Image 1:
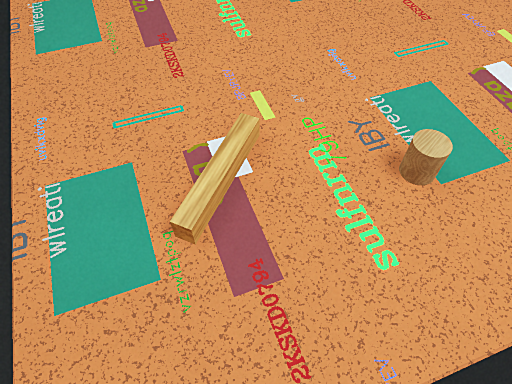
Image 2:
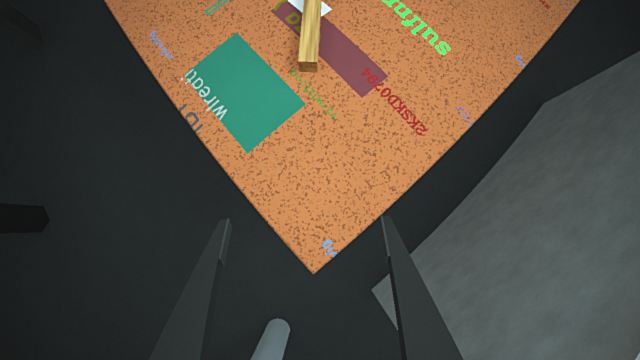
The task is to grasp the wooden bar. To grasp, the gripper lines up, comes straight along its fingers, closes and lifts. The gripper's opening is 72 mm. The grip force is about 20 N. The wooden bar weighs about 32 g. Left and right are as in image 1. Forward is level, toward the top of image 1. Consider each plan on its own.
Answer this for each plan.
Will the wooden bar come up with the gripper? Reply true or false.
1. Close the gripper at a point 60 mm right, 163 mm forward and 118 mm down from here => true
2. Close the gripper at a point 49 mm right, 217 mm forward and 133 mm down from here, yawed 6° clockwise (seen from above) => false
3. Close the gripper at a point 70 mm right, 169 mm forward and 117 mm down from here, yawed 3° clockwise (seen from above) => true
